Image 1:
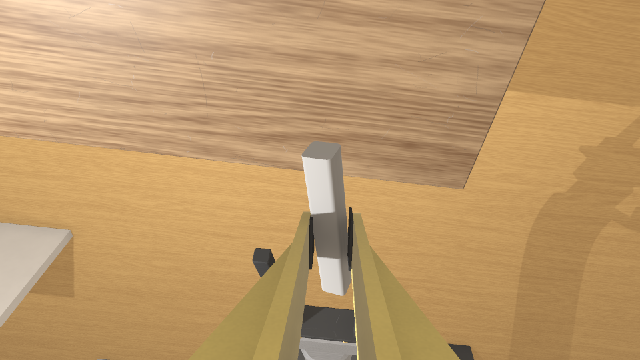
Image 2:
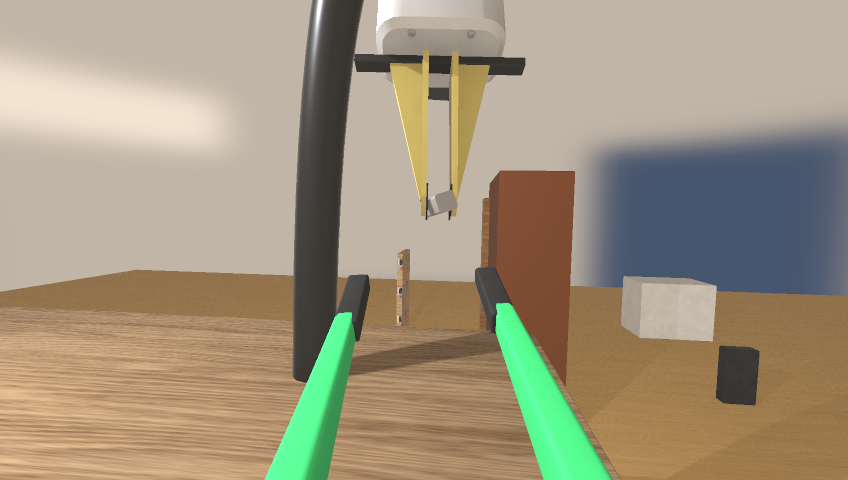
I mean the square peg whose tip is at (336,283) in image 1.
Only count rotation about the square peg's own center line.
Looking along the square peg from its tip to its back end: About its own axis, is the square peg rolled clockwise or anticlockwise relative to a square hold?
anticlockwise
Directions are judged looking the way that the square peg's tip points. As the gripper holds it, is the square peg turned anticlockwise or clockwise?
clockwise
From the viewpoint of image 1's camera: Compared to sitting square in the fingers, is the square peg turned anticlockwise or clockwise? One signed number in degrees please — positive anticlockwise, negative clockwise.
-20
